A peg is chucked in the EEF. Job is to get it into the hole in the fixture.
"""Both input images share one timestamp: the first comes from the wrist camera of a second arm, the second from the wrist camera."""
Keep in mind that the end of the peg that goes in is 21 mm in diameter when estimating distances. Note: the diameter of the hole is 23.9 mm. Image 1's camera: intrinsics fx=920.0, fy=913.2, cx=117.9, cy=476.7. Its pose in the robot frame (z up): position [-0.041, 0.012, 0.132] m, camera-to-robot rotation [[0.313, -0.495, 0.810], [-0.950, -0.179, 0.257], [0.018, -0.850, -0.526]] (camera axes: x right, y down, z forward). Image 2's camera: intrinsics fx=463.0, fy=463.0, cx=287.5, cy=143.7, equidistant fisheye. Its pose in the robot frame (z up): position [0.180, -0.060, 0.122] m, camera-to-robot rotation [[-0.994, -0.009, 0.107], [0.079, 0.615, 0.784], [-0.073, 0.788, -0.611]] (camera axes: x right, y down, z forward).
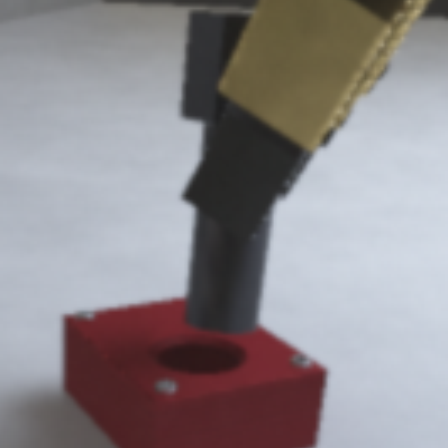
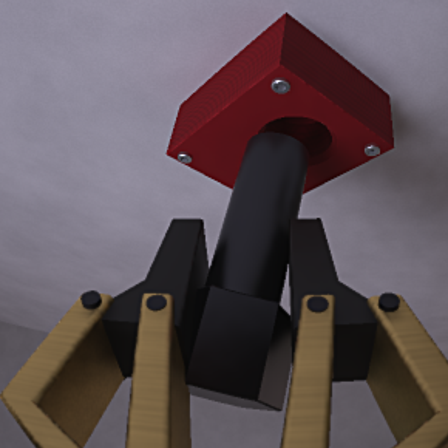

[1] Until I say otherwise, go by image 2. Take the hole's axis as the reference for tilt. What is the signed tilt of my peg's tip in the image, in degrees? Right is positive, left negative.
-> 6.4°
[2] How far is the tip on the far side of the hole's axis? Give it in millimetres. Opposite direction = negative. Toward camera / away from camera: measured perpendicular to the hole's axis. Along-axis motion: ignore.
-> -3.8
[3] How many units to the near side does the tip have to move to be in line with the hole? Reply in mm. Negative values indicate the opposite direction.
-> -3.8
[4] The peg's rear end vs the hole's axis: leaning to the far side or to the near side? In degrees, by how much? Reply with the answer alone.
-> 0.0°
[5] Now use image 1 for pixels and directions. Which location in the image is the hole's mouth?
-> (198, 353)
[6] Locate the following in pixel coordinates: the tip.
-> (220, 322)
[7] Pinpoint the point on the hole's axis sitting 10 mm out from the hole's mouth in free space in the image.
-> (200, 320)
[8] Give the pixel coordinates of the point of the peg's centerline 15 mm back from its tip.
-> (227, 270)
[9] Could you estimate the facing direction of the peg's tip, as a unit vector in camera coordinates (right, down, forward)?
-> [-0.07, 0.90, 0.44]
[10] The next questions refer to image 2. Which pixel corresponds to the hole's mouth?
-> (297, 143)
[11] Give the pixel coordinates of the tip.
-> (277, 153)
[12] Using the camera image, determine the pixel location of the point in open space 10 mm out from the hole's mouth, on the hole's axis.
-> (295, 167)
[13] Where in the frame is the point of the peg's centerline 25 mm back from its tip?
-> (261, 219)
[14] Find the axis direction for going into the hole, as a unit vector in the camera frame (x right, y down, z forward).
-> [0.07, -0.79, 0.61]
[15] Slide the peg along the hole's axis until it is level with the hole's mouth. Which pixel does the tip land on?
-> (279, 134)
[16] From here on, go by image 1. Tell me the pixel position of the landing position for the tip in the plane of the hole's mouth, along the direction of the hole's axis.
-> (218, 348)
